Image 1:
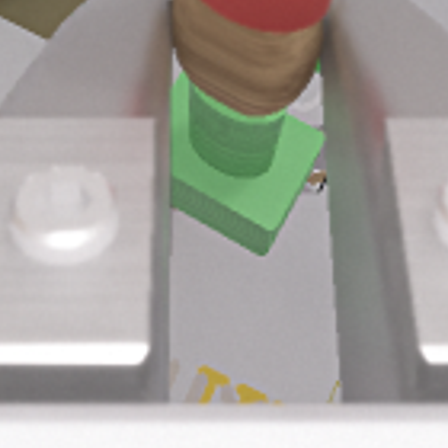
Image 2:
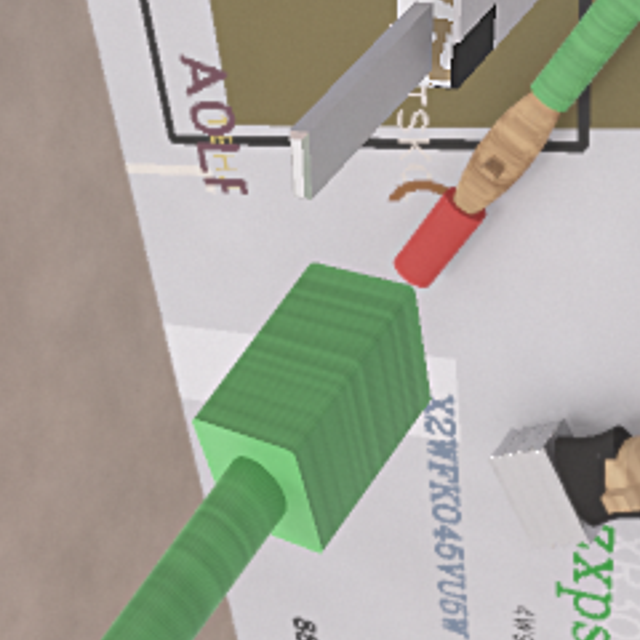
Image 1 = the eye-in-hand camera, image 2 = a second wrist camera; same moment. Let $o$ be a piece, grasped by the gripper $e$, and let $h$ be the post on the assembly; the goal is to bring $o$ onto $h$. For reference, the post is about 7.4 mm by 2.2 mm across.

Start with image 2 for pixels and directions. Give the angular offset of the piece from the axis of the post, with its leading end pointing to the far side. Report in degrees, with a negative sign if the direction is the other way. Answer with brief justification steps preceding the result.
Leading end at [372, 332]
30 mm back along its center line: [210, 553]
If it were straight, that would be at [220, 514]
The difference has a component of 43.4 px to the far side
At about 6.28 px/mm, that's 43.4 / 6.28 = 6.9 mm
Its rear end leans asin(6.9 / 30) = 13° that way, so its leading end points to the near side
Final answer: -13
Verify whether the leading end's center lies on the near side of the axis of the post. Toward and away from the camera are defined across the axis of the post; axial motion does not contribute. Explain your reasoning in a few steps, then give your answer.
Image 2: leading end at [372, 332], post at [298, 168]
Image 1: leading end at [225, 179], post at [345, 147]
Let g be the gap along the axis, d the offset away from image 2's camera, and s the offset to the right in image 2
s ≈ 17.1 mm
In image 2 it looks 5.4 mm out along the axis: 0.66 g + 0.75 d - 0.06 s = 5.4
In image 1 it looks 3.3 mm across the axis (down is positive): -0.95 d + 0.33 s = 3.3
Solving: g = 6.9 mm, d = 2.5 mm
Final answer: no
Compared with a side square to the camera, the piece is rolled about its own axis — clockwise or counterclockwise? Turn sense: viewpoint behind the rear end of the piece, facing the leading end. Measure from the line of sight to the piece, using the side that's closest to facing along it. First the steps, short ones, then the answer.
Across its leading end, its midline runs from [322, 318] to [425, 346]
Square to the camera, that would run from [325, 299] to [420, 364]
So it's rolled about 31° counterclockwise
Final answer: counterclockwise
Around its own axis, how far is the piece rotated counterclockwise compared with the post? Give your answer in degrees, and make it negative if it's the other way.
+1
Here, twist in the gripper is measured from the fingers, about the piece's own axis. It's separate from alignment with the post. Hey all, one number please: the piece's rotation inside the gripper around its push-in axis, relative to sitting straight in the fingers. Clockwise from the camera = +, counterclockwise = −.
30°
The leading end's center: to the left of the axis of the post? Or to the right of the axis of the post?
right
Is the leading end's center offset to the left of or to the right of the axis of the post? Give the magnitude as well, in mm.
17.1 mm right
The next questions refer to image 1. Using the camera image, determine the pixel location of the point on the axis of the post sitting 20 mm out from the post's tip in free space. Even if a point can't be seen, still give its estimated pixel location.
[390, 146]
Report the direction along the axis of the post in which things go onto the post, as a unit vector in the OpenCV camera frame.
[-0.16, 0.16, 0.97]
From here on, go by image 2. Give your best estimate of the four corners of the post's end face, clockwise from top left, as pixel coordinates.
[291, 139], [301, 140], [304, 197], [294, 195]
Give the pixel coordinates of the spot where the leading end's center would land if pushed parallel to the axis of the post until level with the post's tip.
[405, 292]
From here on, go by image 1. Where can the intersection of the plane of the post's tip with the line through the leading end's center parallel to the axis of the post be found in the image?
[215, 178]
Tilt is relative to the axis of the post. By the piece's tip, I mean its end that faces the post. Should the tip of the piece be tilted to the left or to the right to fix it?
The tip should be tilted to the left.
